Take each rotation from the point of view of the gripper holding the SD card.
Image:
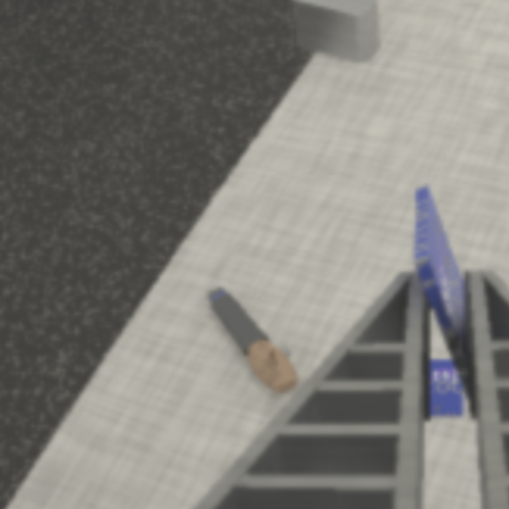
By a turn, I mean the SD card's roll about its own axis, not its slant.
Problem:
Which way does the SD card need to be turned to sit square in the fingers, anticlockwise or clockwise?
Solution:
clockwise
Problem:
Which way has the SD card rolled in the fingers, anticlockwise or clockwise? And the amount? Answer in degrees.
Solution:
18 deg anticlockwise
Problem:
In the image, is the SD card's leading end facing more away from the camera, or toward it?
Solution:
away
